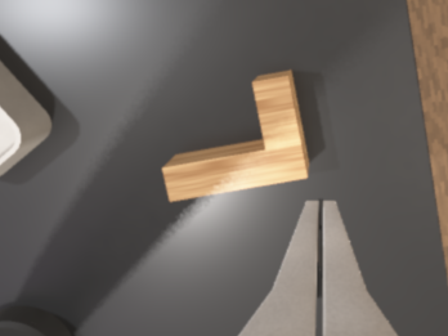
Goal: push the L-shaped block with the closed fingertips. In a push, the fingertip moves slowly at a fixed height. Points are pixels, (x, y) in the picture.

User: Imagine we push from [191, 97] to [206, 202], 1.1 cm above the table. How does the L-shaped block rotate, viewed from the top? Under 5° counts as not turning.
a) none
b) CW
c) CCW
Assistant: c
